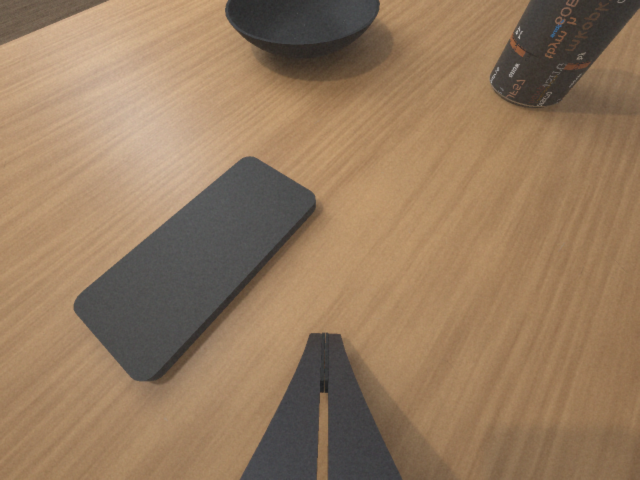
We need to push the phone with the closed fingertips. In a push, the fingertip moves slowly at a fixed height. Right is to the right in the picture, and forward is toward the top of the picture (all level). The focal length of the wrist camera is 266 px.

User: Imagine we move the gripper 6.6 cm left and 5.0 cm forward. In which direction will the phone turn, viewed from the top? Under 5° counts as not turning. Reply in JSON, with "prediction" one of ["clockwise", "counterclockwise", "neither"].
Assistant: {"prediction": "neither"}
